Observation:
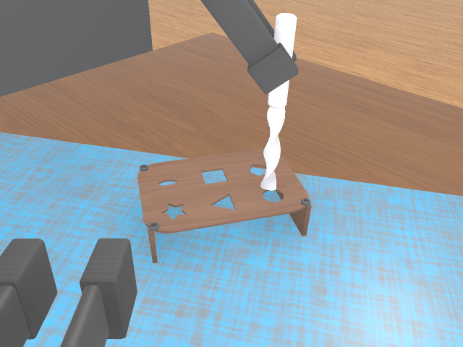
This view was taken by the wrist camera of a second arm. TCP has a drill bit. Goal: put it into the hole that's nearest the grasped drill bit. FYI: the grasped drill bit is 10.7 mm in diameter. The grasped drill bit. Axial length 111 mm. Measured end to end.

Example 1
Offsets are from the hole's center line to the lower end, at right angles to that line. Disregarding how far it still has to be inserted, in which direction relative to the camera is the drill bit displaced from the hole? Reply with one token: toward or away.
away
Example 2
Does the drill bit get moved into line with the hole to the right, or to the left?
right
